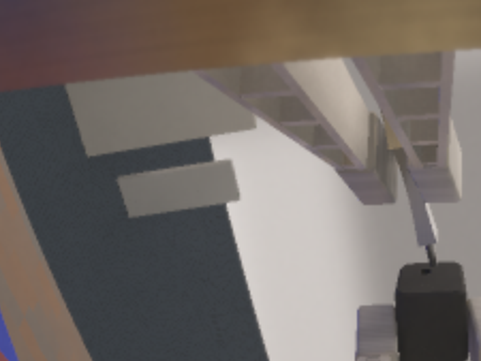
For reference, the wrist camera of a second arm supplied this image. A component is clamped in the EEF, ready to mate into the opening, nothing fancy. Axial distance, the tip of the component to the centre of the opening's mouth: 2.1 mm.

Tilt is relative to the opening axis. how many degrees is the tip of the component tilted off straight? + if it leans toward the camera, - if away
-16°
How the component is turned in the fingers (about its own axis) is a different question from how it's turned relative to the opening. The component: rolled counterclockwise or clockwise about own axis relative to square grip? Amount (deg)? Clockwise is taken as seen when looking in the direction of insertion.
Hard to tell from this view: somewhere between 38° clockwise and 15° counterclockwise. I'd look again from closer, or from another side.
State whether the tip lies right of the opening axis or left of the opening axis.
Right
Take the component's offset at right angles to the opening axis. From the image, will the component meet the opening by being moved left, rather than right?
Yes
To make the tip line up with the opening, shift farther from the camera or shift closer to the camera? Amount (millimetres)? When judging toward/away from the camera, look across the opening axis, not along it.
0 mm
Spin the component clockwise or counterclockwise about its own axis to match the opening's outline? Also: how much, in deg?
Can't tell exactly from this view: somewhere between 13° clockwise and 40° counterclockwise. A closer look or another angle would help.
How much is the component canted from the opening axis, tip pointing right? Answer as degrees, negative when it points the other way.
11
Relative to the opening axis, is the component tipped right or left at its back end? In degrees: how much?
Left, 11°
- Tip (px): (433, 262)
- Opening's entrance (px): (425, 271)
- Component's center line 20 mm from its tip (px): (414, 184)
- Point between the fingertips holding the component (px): (411, 176)
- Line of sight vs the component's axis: 62°
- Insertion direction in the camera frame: [0.05, 1.00, 0.08]
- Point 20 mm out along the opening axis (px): (421, 186)
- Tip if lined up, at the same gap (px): (425, 262)
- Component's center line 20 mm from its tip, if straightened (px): (430, 176)
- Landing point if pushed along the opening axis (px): (434, 270)
